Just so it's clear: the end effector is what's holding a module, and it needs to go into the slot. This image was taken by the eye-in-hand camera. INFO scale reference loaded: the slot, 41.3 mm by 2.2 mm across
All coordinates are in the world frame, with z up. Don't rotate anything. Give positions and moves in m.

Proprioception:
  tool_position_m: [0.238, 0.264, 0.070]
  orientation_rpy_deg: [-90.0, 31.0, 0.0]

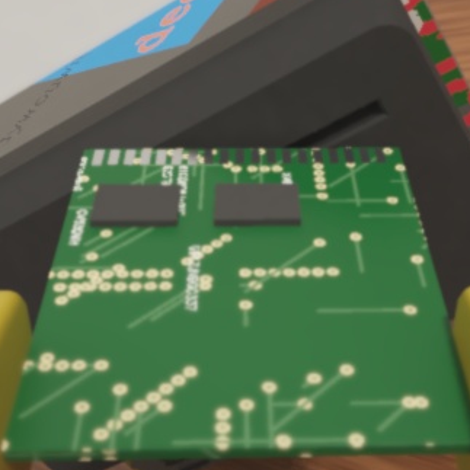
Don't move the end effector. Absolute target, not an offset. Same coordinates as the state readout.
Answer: [0.238, 0.264, 0.070]
